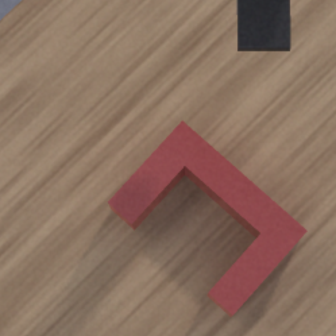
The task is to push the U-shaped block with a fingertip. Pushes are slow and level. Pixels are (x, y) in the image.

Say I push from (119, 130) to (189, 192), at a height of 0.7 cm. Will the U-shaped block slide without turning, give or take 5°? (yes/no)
yes
